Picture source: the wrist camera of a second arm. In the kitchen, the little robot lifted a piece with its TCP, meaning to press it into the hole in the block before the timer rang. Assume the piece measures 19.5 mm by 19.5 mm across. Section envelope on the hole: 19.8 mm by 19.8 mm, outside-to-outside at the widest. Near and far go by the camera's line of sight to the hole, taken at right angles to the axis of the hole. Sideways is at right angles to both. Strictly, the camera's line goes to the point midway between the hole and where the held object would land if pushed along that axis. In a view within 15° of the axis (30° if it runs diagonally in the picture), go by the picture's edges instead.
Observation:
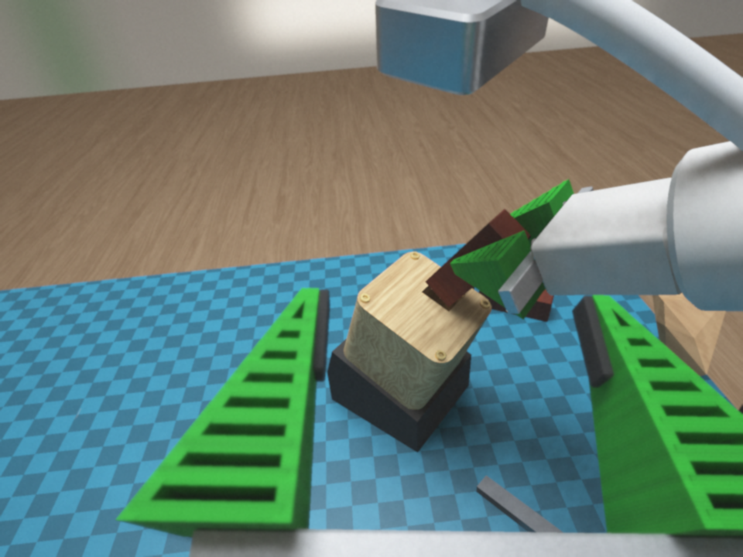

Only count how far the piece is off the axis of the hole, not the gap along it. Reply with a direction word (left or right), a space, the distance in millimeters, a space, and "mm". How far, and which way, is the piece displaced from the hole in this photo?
left 1 mm
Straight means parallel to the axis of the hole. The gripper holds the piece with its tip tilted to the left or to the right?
The tip is tilted to the left.
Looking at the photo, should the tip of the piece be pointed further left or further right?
It should be pointed further right.
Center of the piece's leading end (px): [444, 287]
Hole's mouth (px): [443, 292]
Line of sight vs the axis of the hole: 44°
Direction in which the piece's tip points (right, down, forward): [-0.46, 0.50, 0.73]
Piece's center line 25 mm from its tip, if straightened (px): [457, 257]
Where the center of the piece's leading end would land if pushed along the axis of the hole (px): [441, 292]
